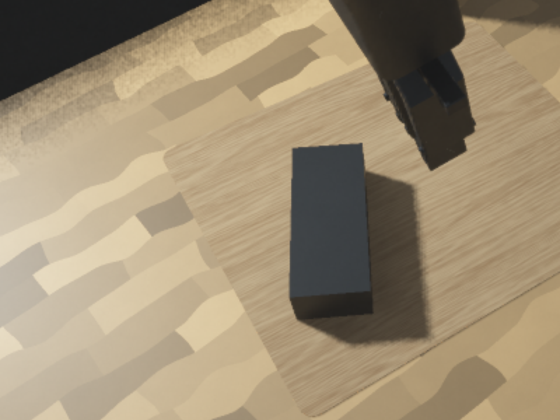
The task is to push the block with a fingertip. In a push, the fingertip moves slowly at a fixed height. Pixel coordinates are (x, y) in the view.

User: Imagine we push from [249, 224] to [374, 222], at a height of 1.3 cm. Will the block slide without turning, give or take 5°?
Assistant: No
